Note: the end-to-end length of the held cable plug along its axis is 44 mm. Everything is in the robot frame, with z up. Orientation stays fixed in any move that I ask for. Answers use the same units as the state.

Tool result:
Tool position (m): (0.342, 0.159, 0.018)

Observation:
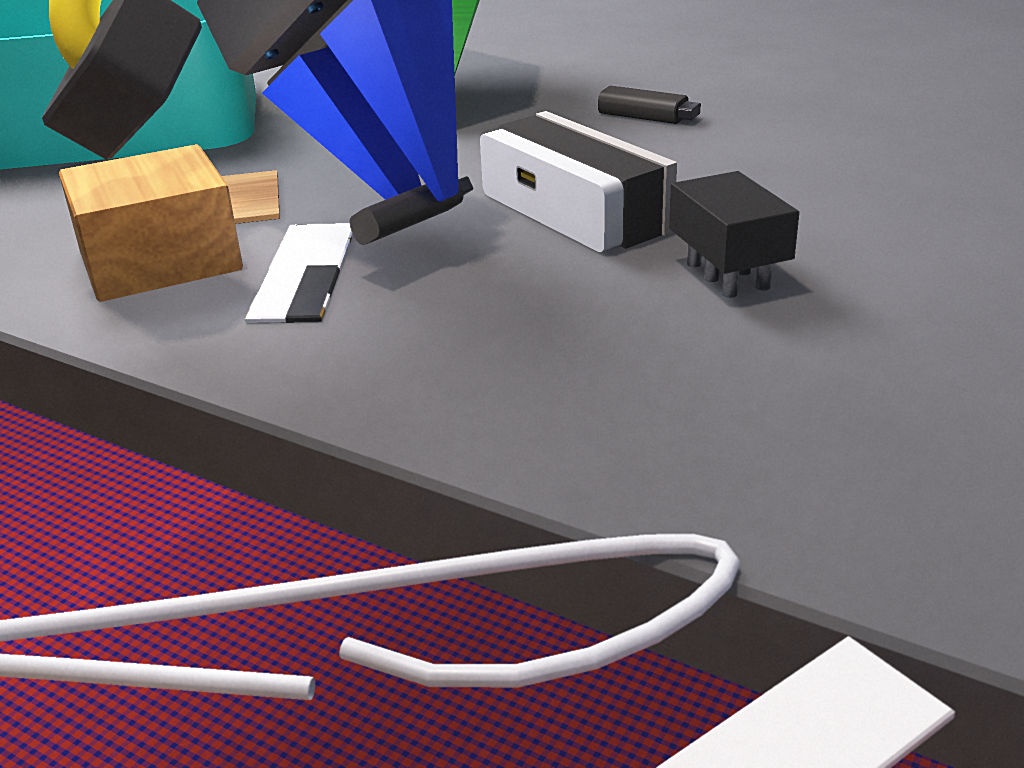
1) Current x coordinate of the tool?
0.342 m
